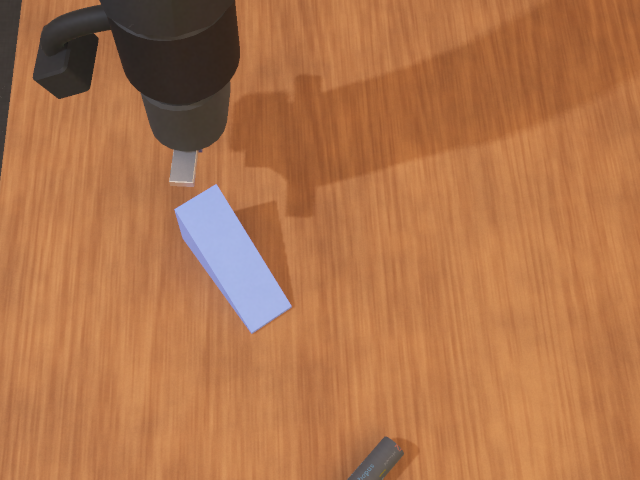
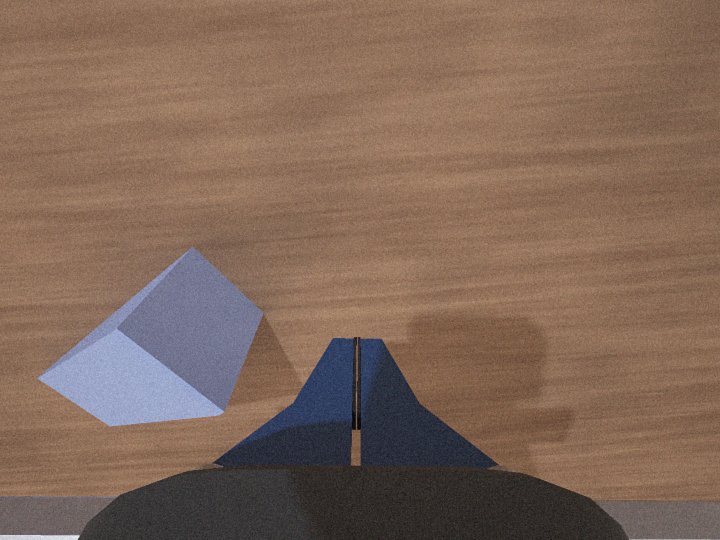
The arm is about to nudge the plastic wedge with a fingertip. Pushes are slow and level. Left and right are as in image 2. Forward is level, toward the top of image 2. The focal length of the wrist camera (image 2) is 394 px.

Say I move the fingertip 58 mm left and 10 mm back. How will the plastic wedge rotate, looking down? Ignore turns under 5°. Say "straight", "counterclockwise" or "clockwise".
counterclockwise

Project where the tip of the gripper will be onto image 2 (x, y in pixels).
(132, 375)

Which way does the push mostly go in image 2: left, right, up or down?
left

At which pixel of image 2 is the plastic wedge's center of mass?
(150, 354)
